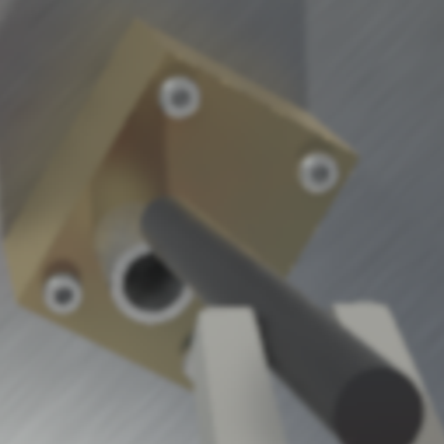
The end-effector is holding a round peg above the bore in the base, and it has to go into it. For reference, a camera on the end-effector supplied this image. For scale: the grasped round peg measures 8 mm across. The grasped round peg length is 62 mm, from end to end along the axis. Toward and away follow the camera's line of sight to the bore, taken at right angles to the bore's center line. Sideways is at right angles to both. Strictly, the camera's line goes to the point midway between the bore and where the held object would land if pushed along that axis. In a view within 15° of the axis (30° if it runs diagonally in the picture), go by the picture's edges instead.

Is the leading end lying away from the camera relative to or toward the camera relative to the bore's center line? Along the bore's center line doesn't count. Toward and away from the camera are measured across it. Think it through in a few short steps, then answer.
Leading end at [168, 224], bore at [153, 282]
Gap along the axis ≈ 11.8 mm
Pushed straight in, it lands at [149, 194]
Its miss has a component of 79.2 px toward the camera
Scale that way ≈ 6.36 px/mm
Offset = 79.2 / 6.36 = 12.5 mm
Answer: Toward

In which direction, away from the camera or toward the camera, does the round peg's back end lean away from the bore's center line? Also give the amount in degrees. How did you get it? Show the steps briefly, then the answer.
Leading end at [168, 224]
50 mm back along its center line: [319, 361]
If it were straight, that would be at [289, 428]
The difference has a component of 41.5 px toward the camera
At about 9.71 px/mm, that's 41.5 / 9.71 = 4.3 mm
Its back end leans asin(4.3 / 50) = 5° that way, so its leading end points away from the camera
Answer: Toward, 5 degrees

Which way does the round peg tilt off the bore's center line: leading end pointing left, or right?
Left

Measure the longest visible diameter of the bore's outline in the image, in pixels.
65 px

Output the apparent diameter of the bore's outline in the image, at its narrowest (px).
60 px

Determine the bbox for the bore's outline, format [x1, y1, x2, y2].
[121, 251, 185, 312]

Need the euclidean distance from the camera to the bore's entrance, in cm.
17.8 cm
